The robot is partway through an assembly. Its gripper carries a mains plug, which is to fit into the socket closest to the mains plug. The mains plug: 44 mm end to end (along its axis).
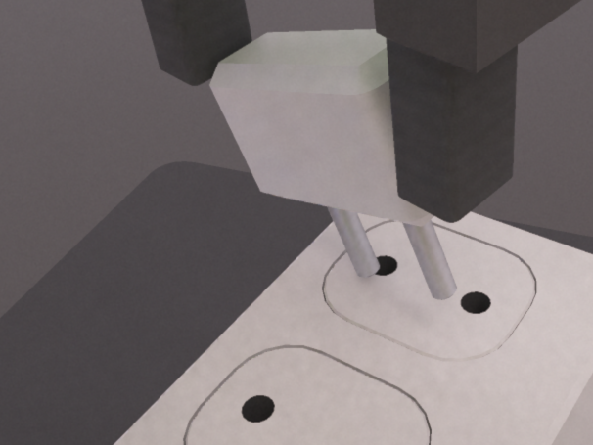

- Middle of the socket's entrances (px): (428, 283)
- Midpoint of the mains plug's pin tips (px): (405, 282)
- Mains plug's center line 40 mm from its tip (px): (318, 71)
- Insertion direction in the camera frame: [0.07, 0.75, 0.66]
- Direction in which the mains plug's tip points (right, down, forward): [0.34, 0.82, 0.45]
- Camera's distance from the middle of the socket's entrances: 15.6 cm
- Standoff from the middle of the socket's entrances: 5.0 mm
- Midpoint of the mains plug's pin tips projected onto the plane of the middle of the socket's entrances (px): (406, 302)
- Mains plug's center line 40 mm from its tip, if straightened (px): (390, 82)
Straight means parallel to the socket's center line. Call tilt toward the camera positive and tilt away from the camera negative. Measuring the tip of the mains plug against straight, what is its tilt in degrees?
+12.1°
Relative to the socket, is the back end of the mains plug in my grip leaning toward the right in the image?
No
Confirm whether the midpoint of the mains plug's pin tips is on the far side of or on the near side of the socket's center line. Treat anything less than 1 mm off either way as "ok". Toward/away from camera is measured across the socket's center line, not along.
Near side
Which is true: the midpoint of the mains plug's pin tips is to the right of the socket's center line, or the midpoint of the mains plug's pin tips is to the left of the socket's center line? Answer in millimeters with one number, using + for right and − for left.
-4.0
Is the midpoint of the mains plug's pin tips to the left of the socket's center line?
Yes
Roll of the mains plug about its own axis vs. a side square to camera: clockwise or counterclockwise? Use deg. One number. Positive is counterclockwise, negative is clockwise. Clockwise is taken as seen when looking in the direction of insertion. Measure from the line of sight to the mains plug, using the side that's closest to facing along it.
33.6
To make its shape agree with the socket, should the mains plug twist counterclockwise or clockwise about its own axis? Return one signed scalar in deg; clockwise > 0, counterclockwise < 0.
-10.0
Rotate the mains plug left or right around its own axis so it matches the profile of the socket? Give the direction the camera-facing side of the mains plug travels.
Right
